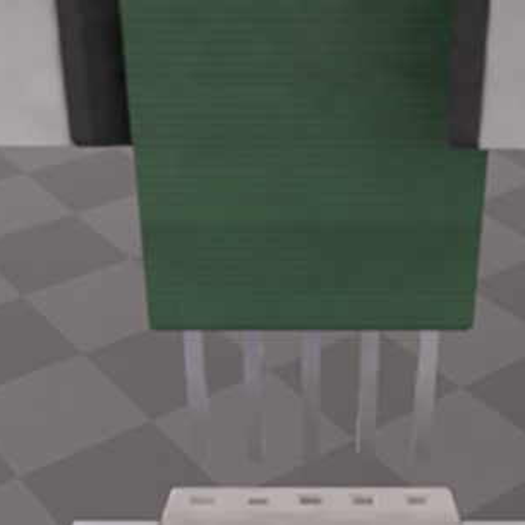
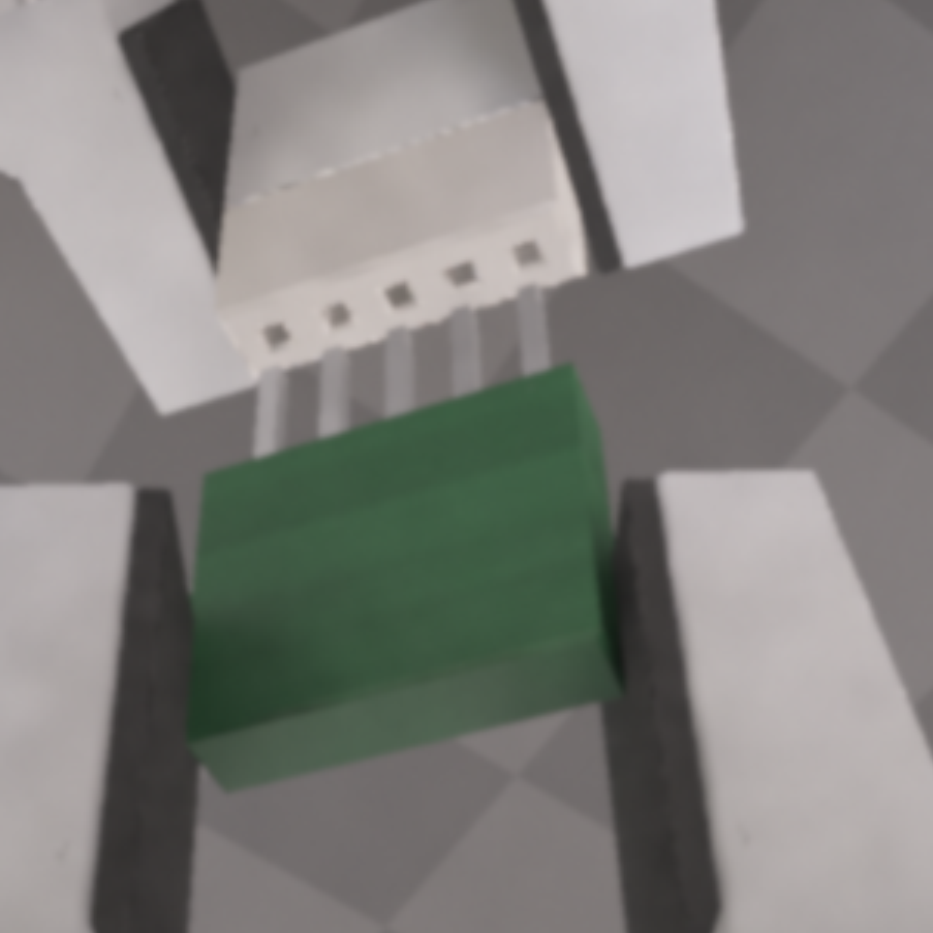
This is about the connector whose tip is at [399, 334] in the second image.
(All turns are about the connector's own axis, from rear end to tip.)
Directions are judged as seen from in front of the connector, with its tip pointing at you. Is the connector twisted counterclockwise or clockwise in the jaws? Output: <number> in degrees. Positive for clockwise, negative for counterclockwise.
21.2
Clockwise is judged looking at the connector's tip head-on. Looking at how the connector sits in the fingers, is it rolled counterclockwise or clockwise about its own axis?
clockwise
